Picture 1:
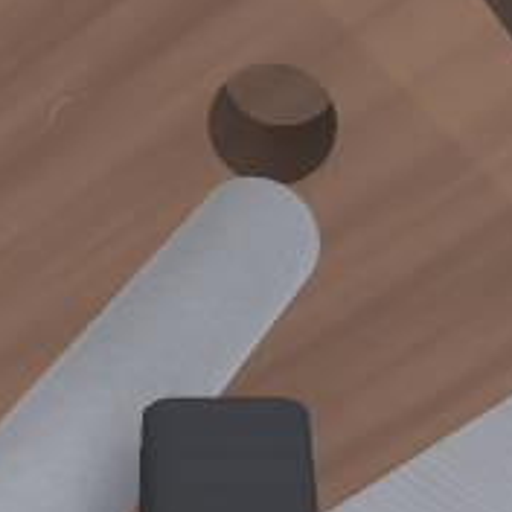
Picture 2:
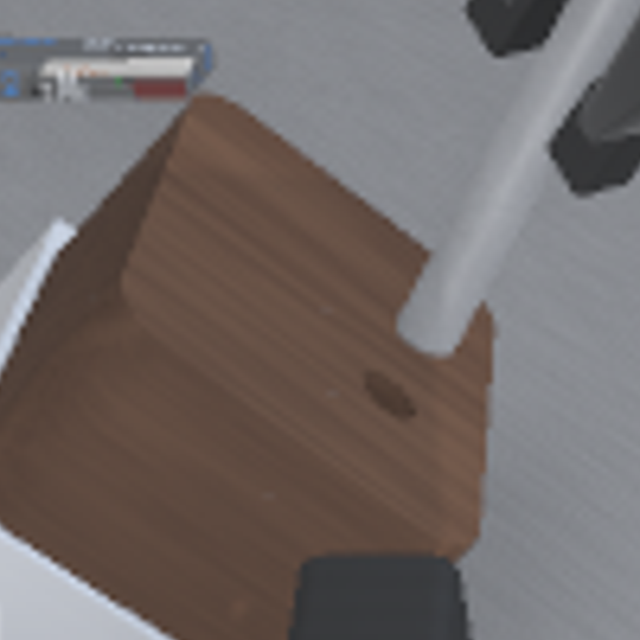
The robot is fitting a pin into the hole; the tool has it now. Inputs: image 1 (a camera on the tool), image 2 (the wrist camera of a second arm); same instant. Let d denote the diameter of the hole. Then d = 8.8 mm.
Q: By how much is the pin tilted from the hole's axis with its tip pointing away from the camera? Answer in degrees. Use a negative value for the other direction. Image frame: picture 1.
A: -6
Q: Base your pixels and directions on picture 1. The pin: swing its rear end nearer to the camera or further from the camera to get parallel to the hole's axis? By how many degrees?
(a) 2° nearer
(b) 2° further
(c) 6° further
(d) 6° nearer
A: d
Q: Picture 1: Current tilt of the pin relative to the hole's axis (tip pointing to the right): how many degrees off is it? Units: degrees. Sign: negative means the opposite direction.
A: 13
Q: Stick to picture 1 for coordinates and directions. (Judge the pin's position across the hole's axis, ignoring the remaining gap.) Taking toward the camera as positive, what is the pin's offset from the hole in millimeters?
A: -4.3 mm
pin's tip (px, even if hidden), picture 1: (260, 233)
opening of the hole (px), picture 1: (272, 124)
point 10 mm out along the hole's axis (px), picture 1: (264, 167)
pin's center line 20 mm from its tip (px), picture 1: (156, 357)
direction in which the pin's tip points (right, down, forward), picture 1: [0.38, -0.33, 0.86]
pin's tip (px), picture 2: (422, 341)
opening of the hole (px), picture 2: (389, 395)
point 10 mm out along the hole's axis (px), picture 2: (437, 344)
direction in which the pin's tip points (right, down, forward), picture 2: [-0.49, 0.83, 0.27]
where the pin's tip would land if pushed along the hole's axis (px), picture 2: (370, 395)
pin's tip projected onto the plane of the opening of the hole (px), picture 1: (268, 184)
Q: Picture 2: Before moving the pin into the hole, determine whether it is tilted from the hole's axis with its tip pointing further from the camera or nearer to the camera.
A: nearer
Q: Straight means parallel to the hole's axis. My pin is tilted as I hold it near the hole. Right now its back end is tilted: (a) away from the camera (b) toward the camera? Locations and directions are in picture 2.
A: a
